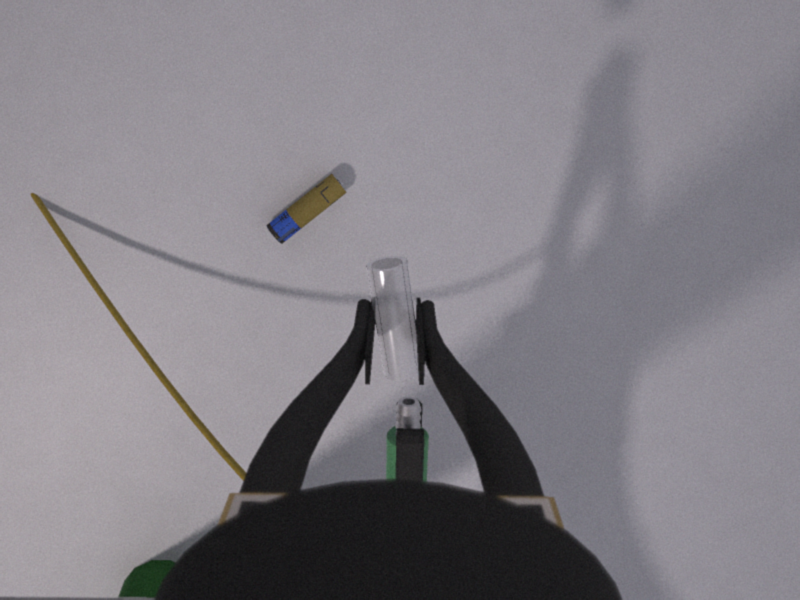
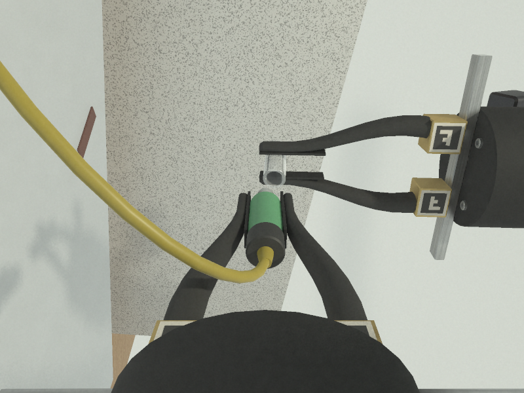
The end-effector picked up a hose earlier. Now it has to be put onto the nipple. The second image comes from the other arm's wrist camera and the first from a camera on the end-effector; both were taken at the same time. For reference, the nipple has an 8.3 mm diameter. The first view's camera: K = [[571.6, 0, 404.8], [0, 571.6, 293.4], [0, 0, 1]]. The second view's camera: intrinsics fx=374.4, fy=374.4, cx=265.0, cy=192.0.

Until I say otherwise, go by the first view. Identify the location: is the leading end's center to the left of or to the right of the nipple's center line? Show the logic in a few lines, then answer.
Leading end at [402, 371], nipple at [408, 401]
Gap along the axis ≈ 13.5 mm
Pushed straight on, it lands at [401, 409]
Its miss has a component of 6.5 px left
Scale that way ≈ 3.14 px/mm
Offset = 6.5 / 3.14 = 2.1 mm
=> Left
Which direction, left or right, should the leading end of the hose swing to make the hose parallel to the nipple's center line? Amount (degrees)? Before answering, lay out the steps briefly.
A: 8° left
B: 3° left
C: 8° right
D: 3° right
Leading end at [402, 371]
30 mm back along its center line: [389, 281]
If it were straight, that would be at [405, 278]
The difference has a component of 15.4 px left
At about 3.49 px/mm, that's 15.4 / 3.49 = 4.4 mm
Its tail end leans asin(4.4 / 30) = 8° that way, so its leading end points right
=> A
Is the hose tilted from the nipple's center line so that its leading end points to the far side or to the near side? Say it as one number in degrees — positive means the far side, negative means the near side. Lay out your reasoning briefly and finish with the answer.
If it were straight, the hose would be seen about 62° from end-on
It's seen about 59° from end-on
Its tail end leans 62 - 59 = 3° to the near side, so its leading end points to the far side
=> 3
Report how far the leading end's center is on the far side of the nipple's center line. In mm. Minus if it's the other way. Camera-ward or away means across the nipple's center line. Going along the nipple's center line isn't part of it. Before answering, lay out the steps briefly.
The first view: leading end at [402, 371], nipple at [408, 401]
The second view: leading end at [274, 178], nipple at [265, 193]
Let g be the gap along the axis, d the offset away from the first view's camera, and s the offset to the right in the first view
s ≈ -2.1 mm
In the first view it looks 9.2 mm out along the axis: 0.86 g + 0.52 d = 9.2
In the second view it looks 4.5 mm across the axis (right is positive): -1.0 d + 0.02 s = 4.5
Solving: g = 13.4 mm, d = -4.5 mm
=> -4.5
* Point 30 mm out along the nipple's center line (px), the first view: [411, 315]
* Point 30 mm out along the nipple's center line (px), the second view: [265, 171]
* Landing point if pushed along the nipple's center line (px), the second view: [274, 189]
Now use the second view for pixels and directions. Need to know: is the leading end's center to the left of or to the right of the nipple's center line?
Right
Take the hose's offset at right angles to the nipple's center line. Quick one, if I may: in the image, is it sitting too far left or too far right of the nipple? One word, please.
right
